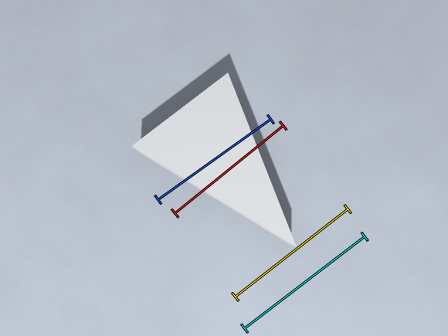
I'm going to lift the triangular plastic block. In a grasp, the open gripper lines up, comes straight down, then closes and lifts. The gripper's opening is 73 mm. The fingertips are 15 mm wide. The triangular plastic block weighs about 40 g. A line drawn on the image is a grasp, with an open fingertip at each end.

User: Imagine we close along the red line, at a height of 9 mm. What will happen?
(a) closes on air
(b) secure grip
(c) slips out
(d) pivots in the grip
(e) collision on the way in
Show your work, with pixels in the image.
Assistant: Open fingertips: [175, 213] and [283, 125]
Way in: clear.
The fingers overlap it by 7 mm from their tips.
Width at the pads: 39 mm
Once gripped, the pads press on it about 20° from head-on.
Weight: about 40 g
Center of mass: [218, 155], 9 mm horizontally from the middle of where it's gripped
The pads can hold that.
Answer: b
